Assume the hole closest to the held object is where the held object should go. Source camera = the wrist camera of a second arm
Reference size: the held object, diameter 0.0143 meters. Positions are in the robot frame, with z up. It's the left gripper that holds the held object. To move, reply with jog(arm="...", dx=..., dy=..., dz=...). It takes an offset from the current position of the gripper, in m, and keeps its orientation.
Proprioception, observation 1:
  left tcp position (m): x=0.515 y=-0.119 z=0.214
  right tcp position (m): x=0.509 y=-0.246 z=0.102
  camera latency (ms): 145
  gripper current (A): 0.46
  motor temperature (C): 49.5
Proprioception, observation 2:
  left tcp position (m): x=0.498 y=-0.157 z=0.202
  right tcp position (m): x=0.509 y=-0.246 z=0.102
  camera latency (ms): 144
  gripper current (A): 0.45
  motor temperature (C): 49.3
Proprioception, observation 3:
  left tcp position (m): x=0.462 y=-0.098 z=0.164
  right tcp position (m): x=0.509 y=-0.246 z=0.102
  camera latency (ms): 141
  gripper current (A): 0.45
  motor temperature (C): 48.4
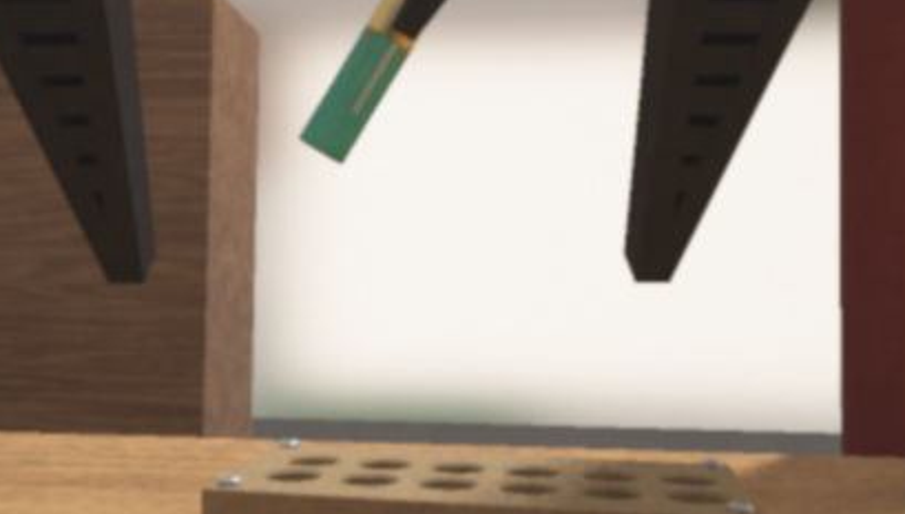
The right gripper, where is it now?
x=0.509 y=-0.246 z=0.102

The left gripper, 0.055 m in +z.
jog(arm="left", dx=0.000, dy=0.000, dz=0.055)
